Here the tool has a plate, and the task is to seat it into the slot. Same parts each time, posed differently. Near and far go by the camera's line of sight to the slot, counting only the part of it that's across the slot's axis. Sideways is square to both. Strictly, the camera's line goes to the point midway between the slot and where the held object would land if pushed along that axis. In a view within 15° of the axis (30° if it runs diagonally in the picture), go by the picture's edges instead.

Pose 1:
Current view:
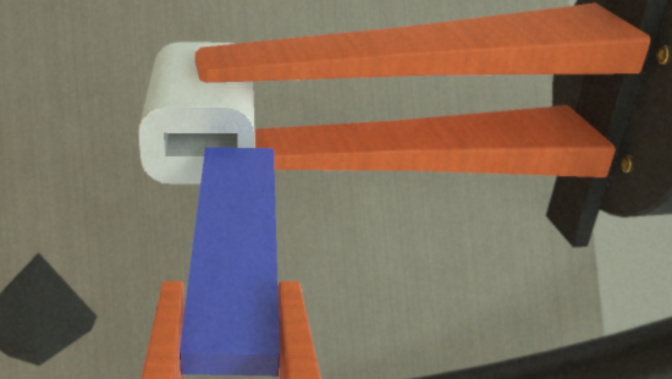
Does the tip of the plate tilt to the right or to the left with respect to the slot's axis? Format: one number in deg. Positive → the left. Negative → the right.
-1.3

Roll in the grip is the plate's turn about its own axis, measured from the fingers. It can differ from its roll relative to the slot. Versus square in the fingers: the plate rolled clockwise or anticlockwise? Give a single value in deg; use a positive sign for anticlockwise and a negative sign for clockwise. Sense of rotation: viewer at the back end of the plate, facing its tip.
0.0

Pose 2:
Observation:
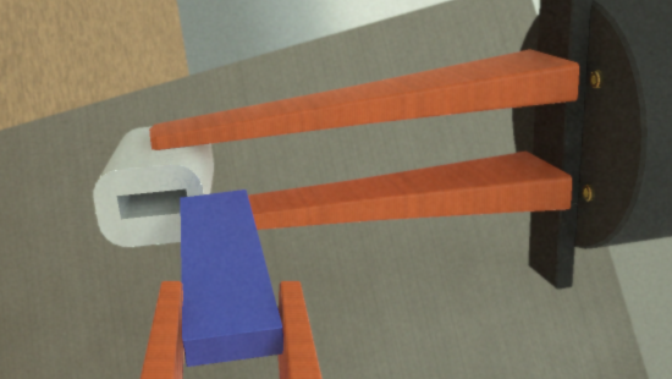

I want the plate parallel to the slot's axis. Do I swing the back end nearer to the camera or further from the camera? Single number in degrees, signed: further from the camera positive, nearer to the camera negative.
1.5

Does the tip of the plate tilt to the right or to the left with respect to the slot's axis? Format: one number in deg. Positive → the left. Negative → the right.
4.9

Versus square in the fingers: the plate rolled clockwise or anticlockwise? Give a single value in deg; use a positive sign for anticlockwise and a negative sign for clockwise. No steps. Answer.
6.5

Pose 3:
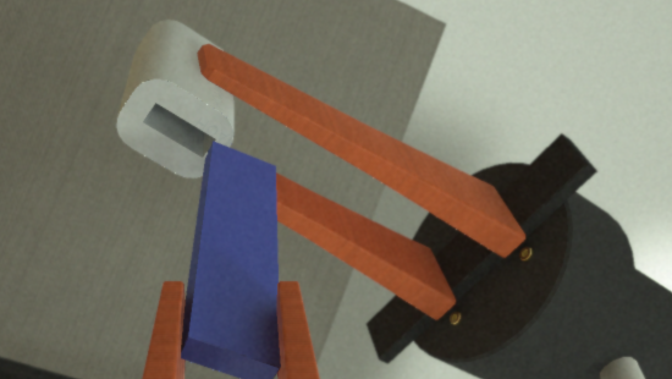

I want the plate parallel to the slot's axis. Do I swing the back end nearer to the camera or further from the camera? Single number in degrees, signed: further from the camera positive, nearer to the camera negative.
1.2

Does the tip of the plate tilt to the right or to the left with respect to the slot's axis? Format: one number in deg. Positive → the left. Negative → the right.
-2.2

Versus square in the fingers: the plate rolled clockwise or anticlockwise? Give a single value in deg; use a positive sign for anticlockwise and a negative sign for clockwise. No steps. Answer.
-22.9

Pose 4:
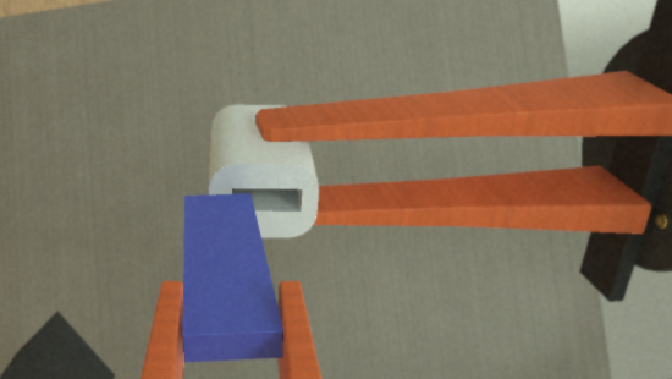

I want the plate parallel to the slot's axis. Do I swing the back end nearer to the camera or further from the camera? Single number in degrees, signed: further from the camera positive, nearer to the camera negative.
8.0

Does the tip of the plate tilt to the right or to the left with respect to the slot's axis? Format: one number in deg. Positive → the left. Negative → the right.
3.1

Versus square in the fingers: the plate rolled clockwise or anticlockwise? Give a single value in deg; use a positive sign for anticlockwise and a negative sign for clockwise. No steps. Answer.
1.1

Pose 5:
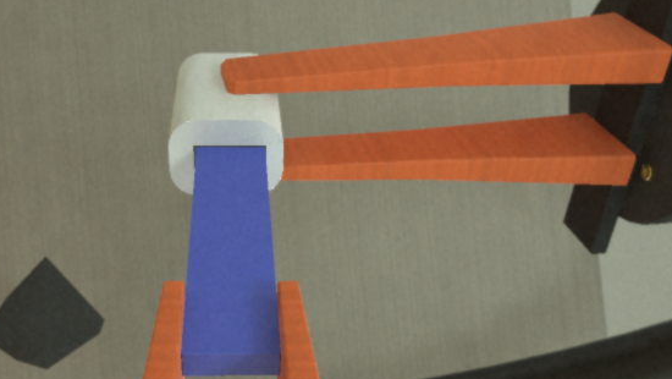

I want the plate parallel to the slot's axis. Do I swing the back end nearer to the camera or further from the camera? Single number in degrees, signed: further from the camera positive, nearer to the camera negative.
0.0

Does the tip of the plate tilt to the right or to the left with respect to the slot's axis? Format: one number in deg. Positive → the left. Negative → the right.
0.0

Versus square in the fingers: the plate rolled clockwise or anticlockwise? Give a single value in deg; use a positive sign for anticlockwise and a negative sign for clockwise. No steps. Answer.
0.0

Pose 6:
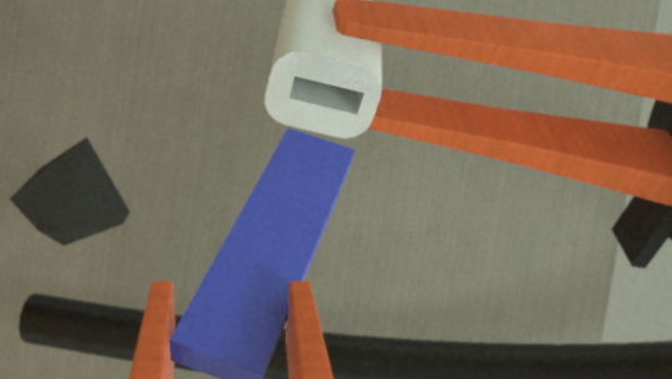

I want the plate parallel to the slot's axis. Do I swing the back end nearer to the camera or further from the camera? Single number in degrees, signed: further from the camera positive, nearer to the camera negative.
0.6

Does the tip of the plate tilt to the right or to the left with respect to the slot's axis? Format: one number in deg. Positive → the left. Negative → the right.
-10.8

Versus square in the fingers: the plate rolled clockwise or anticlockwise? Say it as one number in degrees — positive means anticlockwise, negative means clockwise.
-8.9

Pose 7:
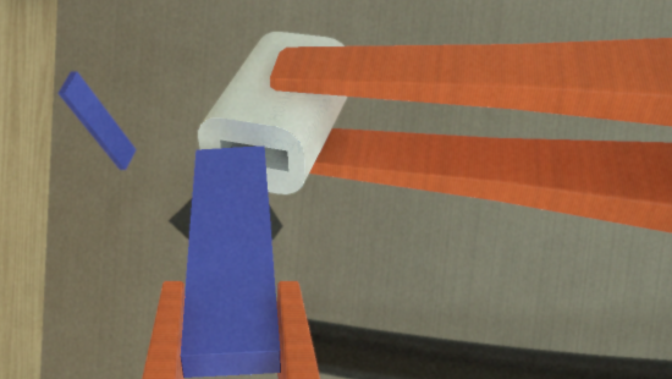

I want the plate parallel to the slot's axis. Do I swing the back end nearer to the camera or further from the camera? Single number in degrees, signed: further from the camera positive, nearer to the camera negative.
19.2

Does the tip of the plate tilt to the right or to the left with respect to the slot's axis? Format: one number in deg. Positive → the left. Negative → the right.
15.0

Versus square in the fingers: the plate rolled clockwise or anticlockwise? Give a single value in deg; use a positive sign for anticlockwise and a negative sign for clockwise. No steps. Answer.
3.8

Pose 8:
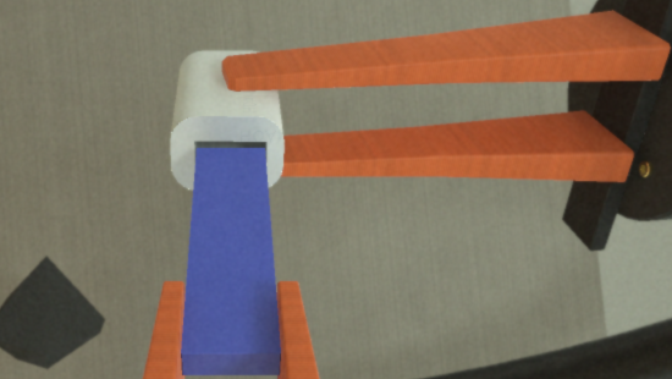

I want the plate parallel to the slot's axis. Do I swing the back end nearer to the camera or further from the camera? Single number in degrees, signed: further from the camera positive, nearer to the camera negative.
0.0

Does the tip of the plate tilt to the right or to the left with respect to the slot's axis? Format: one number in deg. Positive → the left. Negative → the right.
0.0

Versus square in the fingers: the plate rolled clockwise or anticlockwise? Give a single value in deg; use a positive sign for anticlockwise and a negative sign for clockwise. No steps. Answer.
0.0
